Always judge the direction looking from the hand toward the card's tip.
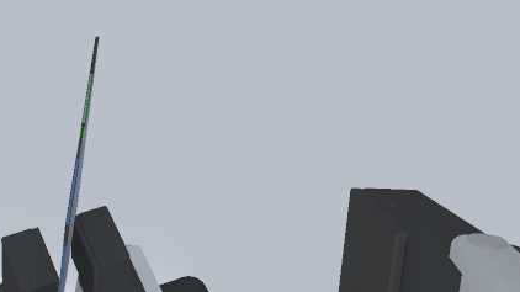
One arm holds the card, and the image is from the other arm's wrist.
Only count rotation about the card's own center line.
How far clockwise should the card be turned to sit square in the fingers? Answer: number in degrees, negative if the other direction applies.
28
